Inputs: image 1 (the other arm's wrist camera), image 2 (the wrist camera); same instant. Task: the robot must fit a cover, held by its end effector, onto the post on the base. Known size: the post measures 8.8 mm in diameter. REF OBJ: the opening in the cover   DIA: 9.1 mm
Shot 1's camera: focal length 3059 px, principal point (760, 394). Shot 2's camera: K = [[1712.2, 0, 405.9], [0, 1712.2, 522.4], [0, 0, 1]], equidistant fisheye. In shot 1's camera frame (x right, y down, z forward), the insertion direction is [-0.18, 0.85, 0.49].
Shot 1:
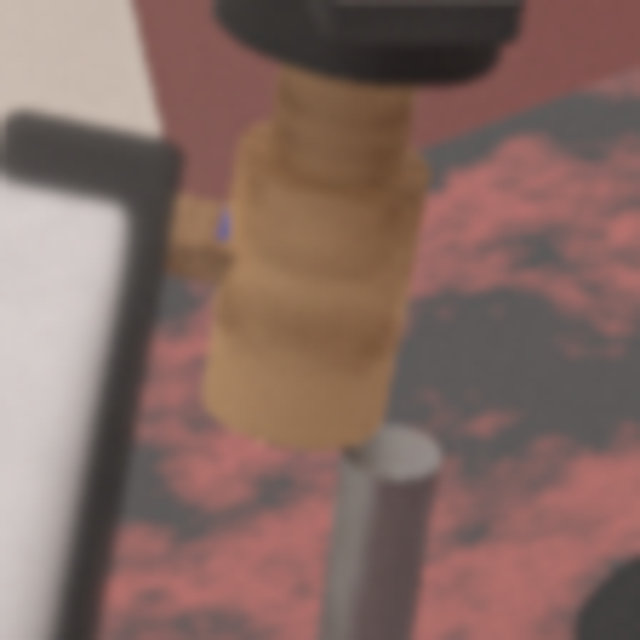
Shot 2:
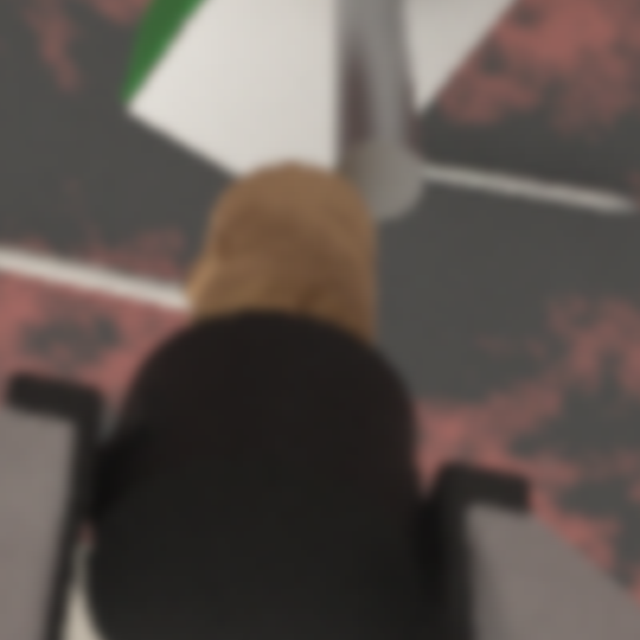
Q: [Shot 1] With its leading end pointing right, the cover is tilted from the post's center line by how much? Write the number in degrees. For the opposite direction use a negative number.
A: -2
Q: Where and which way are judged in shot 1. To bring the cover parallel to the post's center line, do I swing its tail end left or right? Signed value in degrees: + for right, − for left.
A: -2
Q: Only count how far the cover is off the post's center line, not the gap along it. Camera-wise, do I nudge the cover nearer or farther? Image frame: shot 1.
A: nearer
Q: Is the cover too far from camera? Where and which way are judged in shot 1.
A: Yes
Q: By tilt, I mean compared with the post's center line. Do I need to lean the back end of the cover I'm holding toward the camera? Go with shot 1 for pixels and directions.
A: Yes.
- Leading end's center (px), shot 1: (292, 407)
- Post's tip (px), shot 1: (391, 451)
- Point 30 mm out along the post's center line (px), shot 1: (434, 145)
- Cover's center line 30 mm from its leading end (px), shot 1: (346, 94)
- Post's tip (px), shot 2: (377, 180)
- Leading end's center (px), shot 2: (292, 233)
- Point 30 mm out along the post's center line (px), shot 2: (384, 361)
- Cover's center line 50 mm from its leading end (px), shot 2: (256, 547)
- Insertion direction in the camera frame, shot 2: [-0.03, -0.65, 0.76]
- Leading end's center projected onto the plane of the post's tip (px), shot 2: (292, 229)
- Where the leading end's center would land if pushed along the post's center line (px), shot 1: (291, 414)
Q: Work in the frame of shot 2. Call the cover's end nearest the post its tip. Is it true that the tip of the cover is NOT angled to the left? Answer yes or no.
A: yes
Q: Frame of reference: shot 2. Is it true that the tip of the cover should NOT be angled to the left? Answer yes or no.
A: no
